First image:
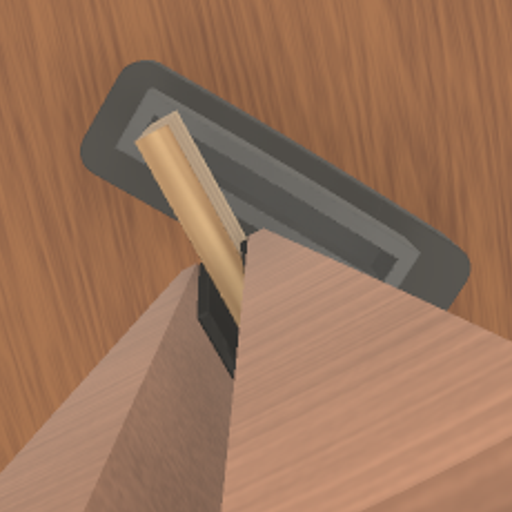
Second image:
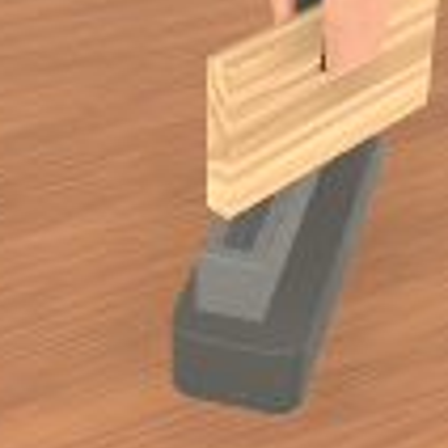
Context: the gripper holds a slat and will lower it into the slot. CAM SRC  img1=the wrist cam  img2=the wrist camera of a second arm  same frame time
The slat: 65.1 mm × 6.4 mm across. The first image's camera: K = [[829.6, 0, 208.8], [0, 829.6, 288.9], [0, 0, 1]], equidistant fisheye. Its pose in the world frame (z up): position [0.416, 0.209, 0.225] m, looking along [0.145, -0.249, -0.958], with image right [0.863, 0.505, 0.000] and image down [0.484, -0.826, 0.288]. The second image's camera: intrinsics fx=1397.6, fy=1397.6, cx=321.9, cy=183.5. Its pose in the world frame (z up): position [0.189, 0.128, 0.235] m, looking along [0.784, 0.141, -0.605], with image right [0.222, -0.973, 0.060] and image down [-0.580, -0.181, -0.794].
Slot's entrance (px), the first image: [272, 200]
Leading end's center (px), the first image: [235, 247]
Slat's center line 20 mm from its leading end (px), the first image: [238, 270]
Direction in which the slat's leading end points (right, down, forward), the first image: [0.00, -0.27, 0.96]
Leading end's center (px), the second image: [323, 152]
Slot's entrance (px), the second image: [273, 162]
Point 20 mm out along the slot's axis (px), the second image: [276, 91]
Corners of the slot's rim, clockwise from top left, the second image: [292, 86], [318, 91], [250, 251], [220, 245]
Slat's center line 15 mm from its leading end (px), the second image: [326, 97]
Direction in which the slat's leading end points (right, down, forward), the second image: [-0.05, 0.79, 0.61]
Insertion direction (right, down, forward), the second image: [-0.06, 0.79, 0.61]
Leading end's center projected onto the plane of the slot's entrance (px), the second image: [321, 178]
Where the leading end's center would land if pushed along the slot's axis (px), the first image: [234, 239]
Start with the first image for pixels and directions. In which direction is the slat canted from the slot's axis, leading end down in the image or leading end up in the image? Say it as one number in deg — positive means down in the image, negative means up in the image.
+1
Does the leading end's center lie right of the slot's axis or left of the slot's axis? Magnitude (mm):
Left, 8.5 mm
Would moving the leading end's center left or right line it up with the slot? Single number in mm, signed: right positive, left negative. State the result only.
+8.5
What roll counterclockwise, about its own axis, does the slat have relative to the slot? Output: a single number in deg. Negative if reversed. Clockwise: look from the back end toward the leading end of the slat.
-31
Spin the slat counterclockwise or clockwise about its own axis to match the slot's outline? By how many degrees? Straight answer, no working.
Counterclockwise, 31 degrees
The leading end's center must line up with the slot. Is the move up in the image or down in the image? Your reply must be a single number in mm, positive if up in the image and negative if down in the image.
+9.1
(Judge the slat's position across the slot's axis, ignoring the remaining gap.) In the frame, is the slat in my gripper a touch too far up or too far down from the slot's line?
down
